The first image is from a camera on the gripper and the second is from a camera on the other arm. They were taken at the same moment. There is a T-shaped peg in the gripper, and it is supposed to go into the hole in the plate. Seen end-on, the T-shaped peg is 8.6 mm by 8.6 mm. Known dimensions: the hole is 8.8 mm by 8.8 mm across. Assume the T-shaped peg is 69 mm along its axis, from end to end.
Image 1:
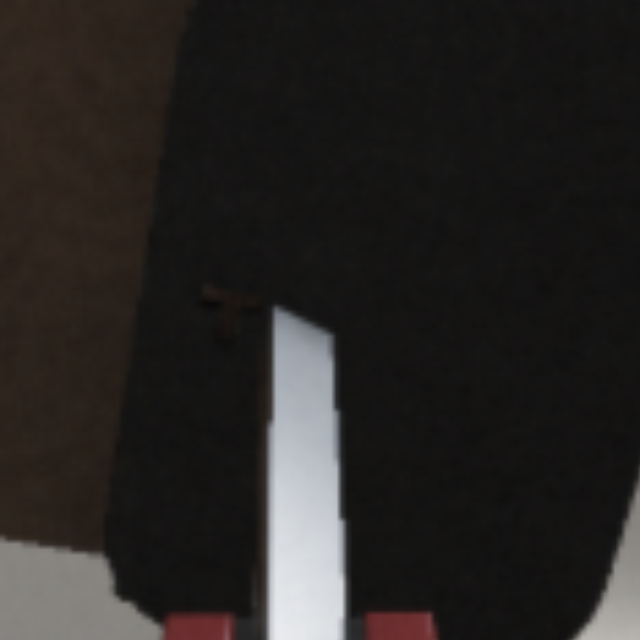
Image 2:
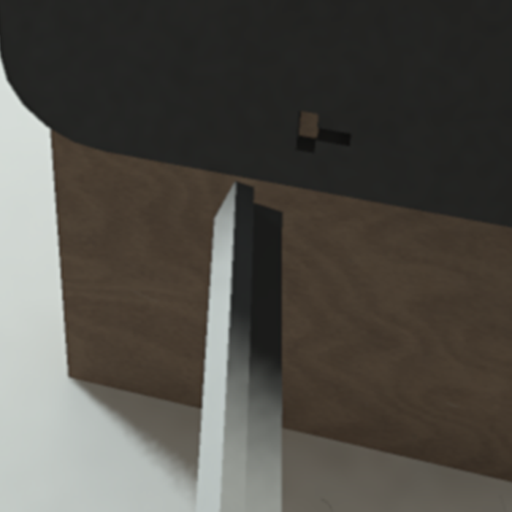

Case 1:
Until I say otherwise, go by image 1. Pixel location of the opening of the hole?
(228, 319)
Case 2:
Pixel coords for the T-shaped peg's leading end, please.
(285, 345)
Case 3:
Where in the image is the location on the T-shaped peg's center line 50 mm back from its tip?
(286, 597)
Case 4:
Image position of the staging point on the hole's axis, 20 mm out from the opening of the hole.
(226, 373)
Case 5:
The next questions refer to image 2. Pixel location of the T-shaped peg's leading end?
(252, 208)
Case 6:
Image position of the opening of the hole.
(323, 135)
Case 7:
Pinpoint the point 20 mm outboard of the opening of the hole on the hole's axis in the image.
(305, 222)
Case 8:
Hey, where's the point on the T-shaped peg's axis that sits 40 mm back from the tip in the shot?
(244, 447)
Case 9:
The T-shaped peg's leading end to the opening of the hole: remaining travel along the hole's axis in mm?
25.4 mm
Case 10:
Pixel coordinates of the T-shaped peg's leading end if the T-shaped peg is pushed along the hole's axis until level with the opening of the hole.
(281, 98)
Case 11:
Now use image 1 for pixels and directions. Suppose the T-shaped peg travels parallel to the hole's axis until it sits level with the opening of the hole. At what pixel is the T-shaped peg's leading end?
(281, 279)
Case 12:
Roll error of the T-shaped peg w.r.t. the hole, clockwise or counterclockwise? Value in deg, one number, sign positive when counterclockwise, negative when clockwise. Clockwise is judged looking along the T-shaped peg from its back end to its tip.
-20
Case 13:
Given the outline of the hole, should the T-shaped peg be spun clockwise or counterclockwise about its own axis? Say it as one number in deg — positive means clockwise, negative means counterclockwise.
-20
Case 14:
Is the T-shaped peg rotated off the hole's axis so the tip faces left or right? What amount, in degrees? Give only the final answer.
right, 1°
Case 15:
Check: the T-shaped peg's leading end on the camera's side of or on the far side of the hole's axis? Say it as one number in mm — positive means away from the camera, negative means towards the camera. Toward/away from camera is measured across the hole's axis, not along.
-6.2
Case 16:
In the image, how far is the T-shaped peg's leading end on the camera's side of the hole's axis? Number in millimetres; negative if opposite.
6.2
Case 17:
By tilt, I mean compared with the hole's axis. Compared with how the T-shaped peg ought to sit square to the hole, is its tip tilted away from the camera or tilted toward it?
Toward it
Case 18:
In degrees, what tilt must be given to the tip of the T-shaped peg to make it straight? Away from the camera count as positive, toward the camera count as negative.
+9°
